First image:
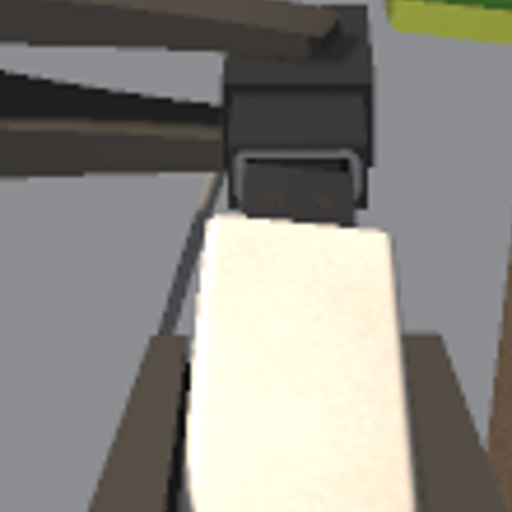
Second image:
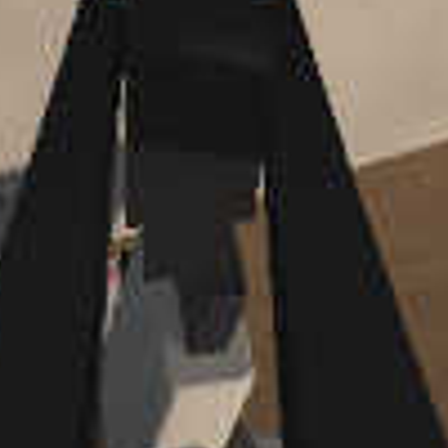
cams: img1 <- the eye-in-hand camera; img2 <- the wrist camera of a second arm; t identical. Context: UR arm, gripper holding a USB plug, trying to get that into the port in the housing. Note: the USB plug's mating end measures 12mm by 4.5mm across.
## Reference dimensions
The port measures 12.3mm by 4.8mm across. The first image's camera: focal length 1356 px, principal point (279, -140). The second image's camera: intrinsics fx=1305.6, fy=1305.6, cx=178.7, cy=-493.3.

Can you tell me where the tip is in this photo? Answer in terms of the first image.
(296, 183)
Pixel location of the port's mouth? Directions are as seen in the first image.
(297, 177)
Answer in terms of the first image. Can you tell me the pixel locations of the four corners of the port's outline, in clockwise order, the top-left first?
(243, 158), (350, 158), (350, 196), (244, 196)
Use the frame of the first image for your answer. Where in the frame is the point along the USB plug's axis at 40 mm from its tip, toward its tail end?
(296, 491)
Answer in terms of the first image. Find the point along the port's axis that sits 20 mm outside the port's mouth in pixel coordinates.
(295, 272)
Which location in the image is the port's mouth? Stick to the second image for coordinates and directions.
(183, 198)
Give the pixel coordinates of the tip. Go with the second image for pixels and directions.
(216, 239)
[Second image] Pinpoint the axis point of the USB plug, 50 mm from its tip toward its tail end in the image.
(140, 444)
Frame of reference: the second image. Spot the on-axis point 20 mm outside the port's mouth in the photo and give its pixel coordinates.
(180, 297)
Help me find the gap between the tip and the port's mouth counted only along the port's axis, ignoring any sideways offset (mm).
8.4 mm
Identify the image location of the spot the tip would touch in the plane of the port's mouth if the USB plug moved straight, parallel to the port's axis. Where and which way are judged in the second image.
(219, 195)
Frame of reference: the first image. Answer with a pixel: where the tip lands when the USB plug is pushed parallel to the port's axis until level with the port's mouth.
(297, 148)
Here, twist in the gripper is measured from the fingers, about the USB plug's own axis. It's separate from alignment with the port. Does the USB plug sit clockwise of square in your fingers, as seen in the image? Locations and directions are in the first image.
Yes
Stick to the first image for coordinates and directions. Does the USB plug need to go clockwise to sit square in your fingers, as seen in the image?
No
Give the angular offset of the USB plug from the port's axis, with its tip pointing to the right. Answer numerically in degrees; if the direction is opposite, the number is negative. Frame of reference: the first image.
-1
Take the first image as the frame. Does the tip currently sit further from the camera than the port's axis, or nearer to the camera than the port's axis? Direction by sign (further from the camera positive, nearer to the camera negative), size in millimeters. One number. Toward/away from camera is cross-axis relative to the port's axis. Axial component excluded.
-3.7
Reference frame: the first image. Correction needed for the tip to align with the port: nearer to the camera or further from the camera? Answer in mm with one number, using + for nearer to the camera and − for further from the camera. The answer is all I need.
-3.7
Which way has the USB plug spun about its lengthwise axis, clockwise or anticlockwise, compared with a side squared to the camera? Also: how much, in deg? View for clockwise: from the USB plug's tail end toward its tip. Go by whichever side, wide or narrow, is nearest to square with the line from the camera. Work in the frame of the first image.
Clockwise, 7 degrees
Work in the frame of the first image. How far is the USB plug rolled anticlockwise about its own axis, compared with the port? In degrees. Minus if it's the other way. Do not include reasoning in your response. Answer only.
-8
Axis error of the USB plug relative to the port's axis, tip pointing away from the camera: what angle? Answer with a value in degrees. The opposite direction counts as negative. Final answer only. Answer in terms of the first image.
-9
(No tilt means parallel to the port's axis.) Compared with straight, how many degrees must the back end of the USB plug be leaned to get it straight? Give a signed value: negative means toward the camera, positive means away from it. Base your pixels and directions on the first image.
-9°
